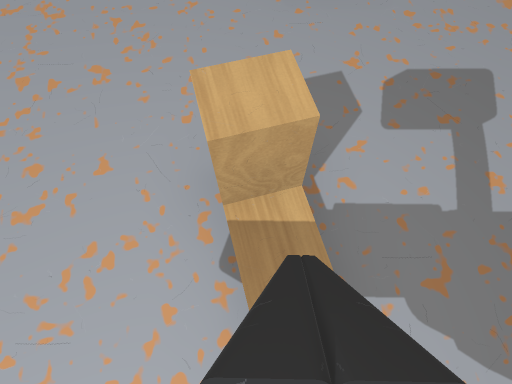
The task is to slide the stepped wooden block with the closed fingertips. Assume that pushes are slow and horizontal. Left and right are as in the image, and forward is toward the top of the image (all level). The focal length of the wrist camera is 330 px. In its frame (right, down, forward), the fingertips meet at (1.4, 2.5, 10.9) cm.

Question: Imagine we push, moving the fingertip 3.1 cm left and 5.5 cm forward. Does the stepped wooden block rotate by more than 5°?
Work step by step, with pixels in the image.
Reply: The push goes from (299, 268) to (215, 132).
In the image, it goes mostly up.
The center of mass is at (264, 192). Projected to the push's height, it's at (265, 168).
The push's line passes left of the center of mass.
Pushing up, left of the center of mass, turns it clockwise.
Answer: Yes.

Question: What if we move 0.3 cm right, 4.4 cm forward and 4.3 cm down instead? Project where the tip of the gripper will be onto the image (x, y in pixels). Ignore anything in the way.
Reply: (291, 198)

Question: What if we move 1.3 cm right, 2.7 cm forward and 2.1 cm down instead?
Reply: (322, 215)
